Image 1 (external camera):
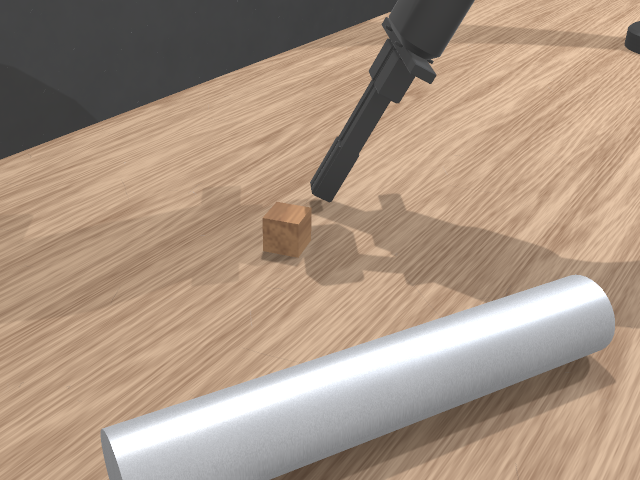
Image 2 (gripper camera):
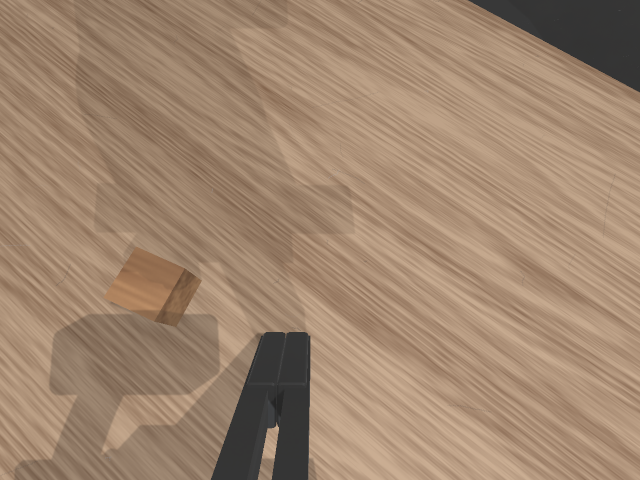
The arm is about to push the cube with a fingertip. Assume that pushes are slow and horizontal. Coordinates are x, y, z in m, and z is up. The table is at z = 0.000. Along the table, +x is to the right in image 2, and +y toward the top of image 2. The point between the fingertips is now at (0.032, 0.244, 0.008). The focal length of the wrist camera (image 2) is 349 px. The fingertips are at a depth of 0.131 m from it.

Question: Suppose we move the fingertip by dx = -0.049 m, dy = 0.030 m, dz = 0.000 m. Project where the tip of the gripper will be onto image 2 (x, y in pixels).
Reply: (165, 270)

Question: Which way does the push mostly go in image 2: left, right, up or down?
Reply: left

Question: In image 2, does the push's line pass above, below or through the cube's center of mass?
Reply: Above it

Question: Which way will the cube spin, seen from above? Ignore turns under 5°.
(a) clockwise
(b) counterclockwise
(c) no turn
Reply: b
